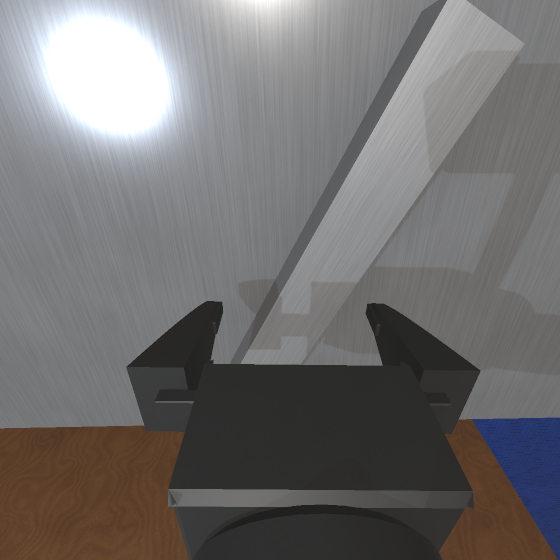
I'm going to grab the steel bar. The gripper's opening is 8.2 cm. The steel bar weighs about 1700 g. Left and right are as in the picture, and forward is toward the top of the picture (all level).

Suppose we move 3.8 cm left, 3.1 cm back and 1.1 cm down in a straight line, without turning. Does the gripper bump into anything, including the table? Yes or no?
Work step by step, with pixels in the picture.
Path of the gripper's tip: [294, 307] to [234, 337]
Height above the table: 2.7 cm to 1.6 cm
After 3.1 cm, a finger hits the steel bar at [325, 327].
Answer: Yes
